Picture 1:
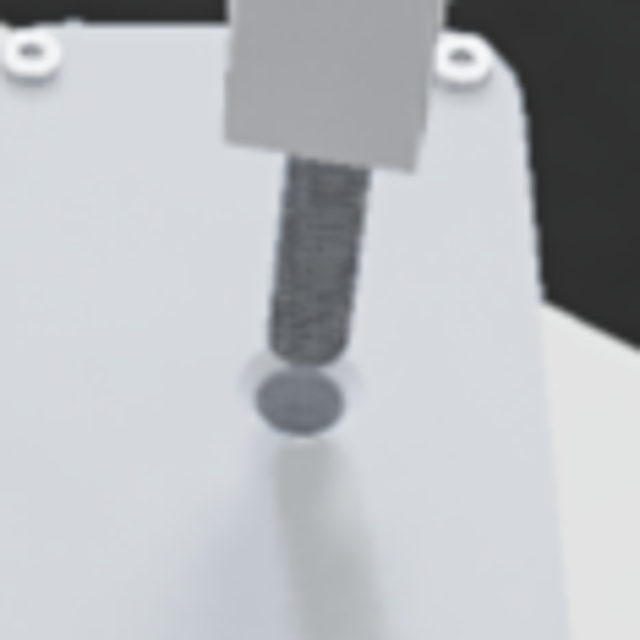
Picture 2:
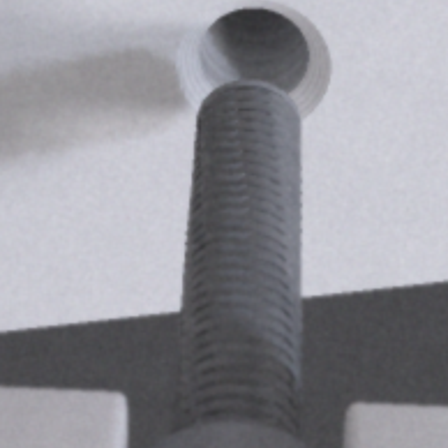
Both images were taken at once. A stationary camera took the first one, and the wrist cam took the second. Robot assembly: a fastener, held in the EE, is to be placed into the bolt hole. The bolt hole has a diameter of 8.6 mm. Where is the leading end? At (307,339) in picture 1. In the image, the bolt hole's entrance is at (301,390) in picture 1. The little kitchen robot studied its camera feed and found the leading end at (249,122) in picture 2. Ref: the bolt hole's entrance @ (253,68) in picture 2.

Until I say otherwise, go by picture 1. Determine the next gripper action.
It's lined up and straight, so slide it straight in.
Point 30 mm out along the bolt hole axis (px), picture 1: (325,169)
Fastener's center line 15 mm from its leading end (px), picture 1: (320,228)
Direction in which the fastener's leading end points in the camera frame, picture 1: [0.03, 0.67, 0.74]
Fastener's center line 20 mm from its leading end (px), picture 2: (241,291)
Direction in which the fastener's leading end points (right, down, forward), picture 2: [0.01, -0.67, 0.74]
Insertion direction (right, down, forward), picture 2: [0.01, -0.66, 0.75]
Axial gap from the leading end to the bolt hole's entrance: 7 mm
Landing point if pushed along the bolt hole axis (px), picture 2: (251,69)
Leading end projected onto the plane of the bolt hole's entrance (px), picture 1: (302,391)
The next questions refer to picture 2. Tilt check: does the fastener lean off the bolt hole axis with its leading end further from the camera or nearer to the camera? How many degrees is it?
0.5° nearer
